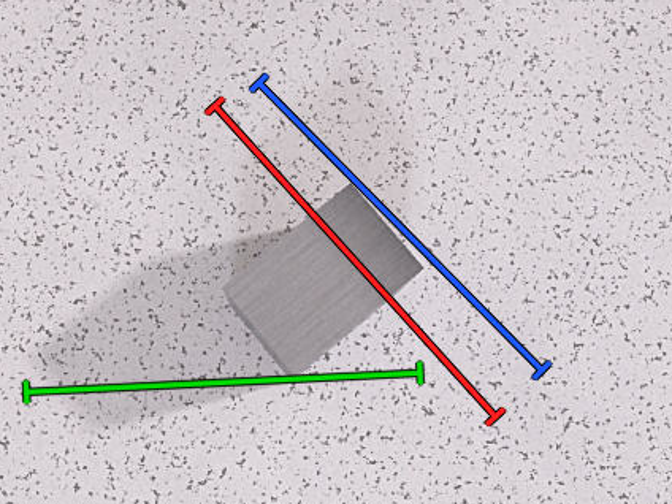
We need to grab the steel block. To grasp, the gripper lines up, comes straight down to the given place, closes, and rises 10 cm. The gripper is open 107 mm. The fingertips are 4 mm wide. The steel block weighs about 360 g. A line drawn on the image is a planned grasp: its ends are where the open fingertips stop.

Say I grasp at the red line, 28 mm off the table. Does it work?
Yes.
